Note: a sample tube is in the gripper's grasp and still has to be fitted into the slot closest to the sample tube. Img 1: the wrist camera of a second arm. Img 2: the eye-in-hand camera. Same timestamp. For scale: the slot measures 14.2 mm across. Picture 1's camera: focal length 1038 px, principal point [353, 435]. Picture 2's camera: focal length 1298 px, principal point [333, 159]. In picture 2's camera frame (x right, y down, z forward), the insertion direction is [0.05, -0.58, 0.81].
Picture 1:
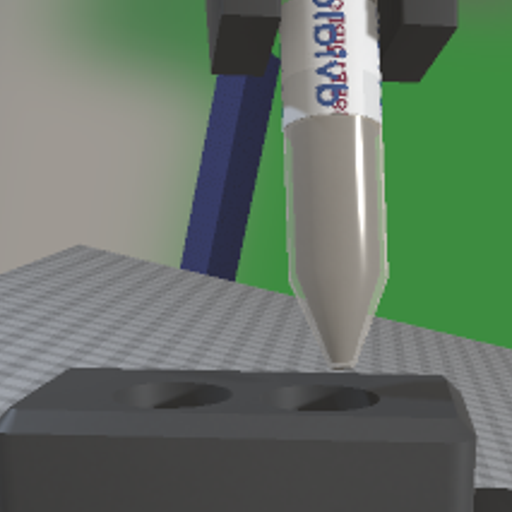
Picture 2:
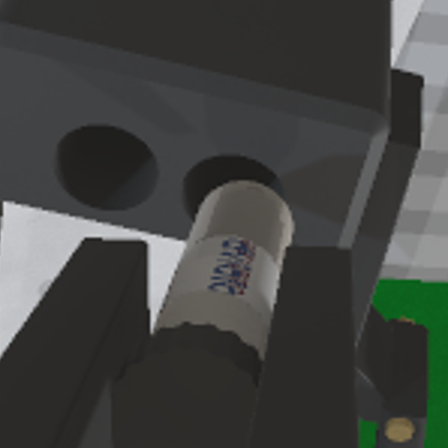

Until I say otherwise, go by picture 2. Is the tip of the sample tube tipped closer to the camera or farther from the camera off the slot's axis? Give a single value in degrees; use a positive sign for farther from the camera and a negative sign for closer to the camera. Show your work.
If it were straight, the sample tube would be seen about 38° from end-on
It's seen about 21° from end-on
Its back end leans 38 - 21 = 17° closer to the camera, so its tip points farther from the camera
Final answer: +17

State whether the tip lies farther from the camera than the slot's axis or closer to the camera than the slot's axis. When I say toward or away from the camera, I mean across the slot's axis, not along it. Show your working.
Picture 2: tip at [253, 196], slot at [233, 197]
Picture 1: tip at [341, 368], slot at [320, 397]
Let g be the gap along the axis, d the offset away from picture 2's camera, and s the offset to the right in picture 2
s ≈ 2.6 mm
In picture 2 it looks -0.6 mm out along the axis: 0.62 g + 0.79 d - 0.01 s = -0.6
In picture 1 it looks 3.5 mm out along the axis: 0.98 g - 0.22 d = 3.5
Solving: g = 2.9 mm, d = -3.0 mm
Final answer: Closer
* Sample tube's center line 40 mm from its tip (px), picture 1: [329, 39]
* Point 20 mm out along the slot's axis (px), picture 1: [321, 224]
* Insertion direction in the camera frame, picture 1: [-0.02, 0.97, 0.25]
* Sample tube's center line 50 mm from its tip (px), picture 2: [201, 377]
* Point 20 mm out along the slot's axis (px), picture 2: [214, 296]
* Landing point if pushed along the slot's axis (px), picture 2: [255, 183]
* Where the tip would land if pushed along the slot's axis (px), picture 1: [341, 392]
